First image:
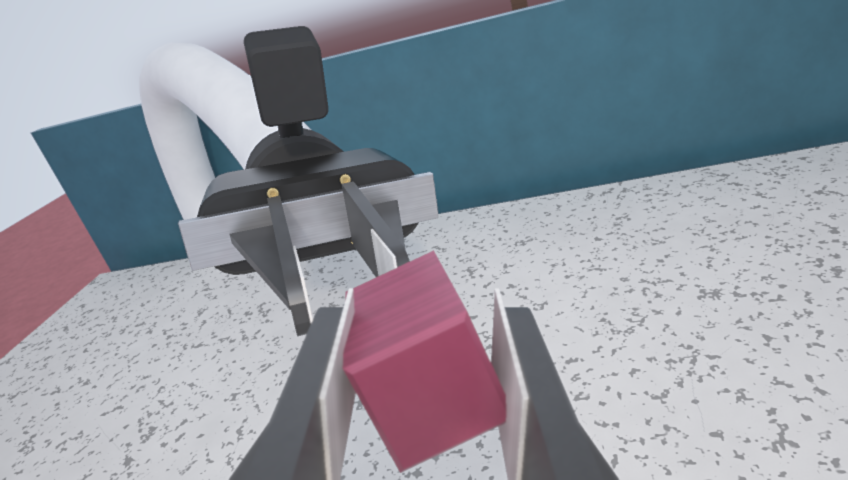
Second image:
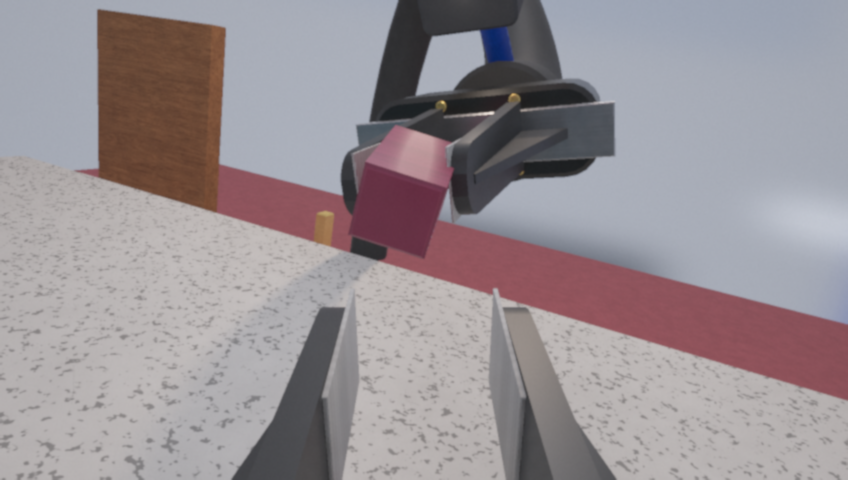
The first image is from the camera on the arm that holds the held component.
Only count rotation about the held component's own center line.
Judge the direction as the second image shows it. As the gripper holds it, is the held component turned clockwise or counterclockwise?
clockwise
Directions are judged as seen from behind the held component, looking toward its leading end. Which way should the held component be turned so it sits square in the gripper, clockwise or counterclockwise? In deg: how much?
clockwise, 24 degrees
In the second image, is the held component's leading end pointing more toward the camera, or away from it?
toward
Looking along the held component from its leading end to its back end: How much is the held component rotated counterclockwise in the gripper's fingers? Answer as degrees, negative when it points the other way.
-24
